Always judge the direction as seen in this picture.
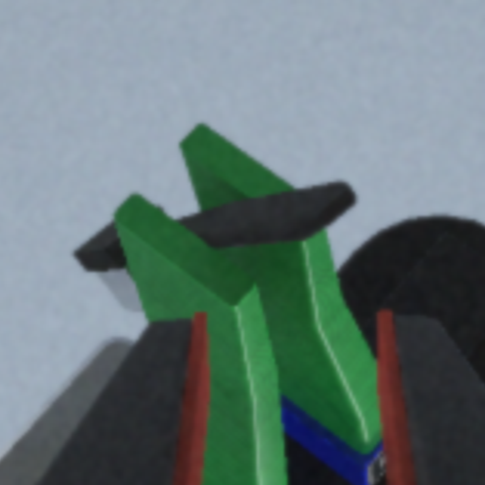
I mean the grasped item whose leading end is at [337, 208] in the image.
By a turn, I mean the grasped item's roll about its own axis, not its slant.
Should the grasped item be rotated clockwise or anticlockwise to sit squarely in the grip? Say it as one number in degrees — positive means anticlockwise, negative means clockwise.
8
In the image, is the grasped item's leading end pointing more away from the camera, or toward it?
Toward
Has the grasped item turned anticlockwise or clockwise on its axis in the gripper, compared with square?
Clockwise
